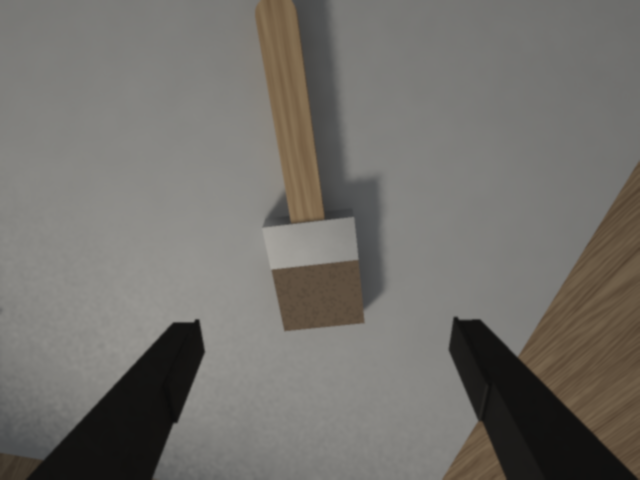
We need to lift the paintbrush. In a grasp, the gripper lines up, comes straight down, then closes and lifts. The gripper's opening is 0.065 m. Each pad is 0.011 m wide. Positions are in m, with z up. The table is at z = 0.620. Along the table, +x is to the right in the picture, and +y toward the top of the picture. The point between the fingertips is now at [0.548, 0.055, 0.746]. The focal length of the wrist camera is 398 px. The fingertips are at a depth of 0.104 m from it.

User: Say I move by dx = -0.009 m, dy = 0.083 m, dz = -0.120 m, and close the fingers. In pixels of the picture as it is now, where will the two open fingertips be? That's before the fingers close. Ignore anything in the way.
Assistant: [233, 13] and [379, 11]

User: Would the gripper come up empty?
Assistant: No.
